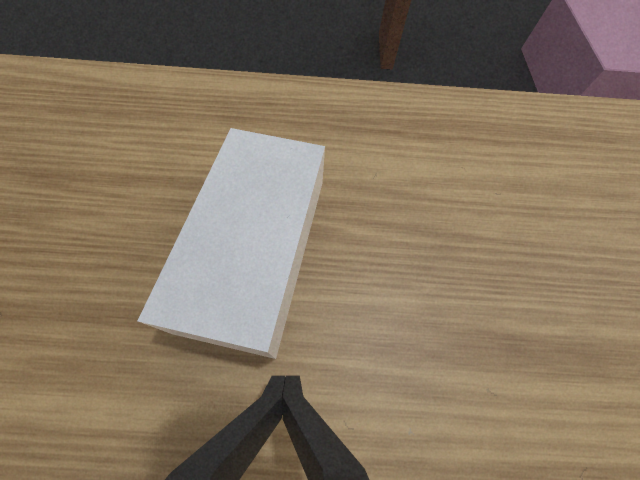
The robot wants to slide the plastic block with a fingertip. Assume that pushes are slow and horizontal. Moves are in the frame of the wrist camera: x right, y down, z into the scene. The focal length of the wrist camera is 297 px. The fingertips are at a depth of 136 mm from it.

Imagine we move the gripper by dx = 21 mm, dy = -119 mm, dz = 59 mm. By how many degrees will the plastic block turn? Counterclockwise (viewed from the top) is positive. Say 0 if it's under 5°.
0

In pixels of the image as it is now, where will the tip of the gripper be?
(327, 159)
